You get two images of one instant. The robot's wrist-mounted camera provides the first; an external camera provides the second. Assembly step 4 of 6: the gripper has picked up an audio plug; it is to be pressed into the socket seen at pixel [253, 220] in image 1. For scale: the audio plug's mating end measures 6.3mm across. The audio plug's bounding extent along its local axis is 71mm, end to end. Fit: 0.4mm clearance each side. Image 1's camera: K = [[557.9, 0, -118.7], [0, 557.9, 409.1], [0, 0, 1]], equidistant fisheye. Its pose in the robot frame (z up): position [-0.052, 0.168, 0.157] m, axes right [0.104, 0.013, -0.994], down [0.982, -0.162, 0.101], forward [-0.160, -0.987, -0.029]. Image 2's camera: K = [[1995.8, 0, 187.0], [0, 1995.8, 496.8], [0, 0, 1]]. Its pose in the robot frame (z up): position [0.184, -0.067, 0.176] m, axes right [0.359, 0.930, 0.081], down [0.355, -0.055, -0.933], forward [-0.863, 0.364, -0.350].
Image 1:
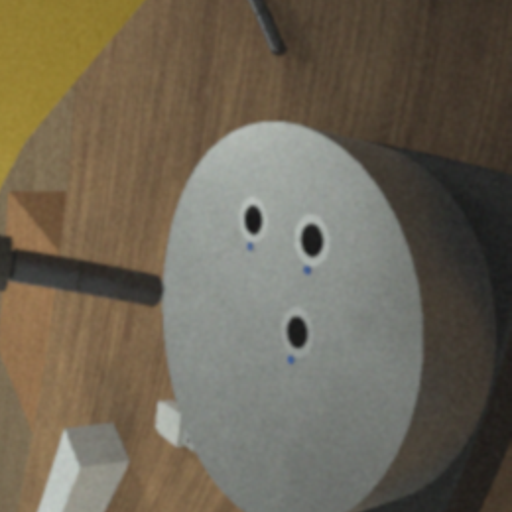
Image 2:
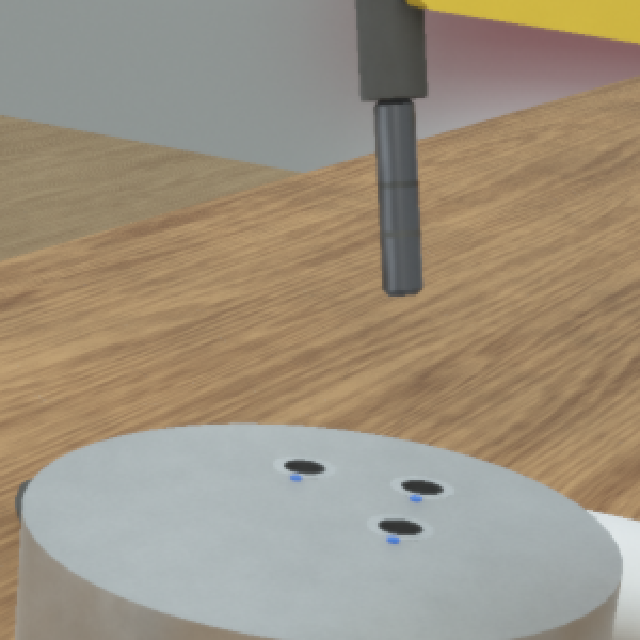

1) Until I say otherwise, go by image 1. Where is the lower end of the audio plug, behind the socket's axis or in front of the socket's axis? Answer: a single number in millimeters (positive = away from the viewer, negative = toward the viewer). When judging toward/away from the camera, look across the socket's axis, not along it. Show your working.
Image 1: tip at (159, 291), socket at (253, 220)
Image 2: tip at (403, 295), socket at (304, 467)
Let g be the gap along the axis, d the offset away from image 1's camera, and s the offset downward in image 1
s ≈ 15.4 mm
In image 1 it looks 18.1 mm out along the axis: 0.76 g + 0.65 d - 0.05 s = 18.1
In image 2 it looks 12.3 mm across the axis (right is positive): -1.0 d + 0.04 s = 12.3
Solving: g = 34.8 mm, d = -11.7 mm
So: -11.7
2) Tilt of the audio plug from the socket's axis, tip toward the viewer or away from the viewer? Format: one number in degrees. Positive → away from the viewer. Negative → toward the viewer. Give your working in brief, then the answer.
If it were straight, the audio plug would be seen about 59° from end-on
It's seen about 67° from end-on
Its tail end leans 67 - 59 = 8° away from the viewer, so its tip points toward the viewer
So: -8
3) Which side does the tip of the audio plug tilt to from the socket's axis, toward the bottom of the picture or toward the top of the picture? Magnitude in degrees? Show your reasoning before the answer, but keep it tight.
Tip at (159, 291)
20 mm back along its center line: (61, 273)
If it were straight, that would be at (64, 296)
The difference has a component of 22.2 px toward the top of the picture
At about 5.49 px/mm, that's 22.2 / 5.49 = 4.0 mm
Its tail end leans asin(4.0 / 20) = 12° that way, so its tip points toward the bottom of the picture
So: 12 degrees down
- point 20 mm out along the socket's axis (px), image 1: (186, 216)
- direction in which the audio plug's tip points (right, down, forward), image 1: [0.99, 0.14, -0.07]
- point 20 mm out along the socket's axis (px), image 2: (316, 353)
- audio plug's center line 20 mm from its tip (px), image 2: (397, 165)
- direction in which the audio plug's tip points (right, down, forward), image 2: [0.06, 0.99, 0.15]
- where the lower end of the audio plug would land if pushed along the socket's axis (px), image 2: (377, 505)
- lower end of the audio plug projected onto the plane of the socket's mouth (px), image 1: (288, 289)
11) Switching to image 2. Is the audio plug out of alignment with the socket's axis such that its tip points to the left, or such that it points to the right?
right
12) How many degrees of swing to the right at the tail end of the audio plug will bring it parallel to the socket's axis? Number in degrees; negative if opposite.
9
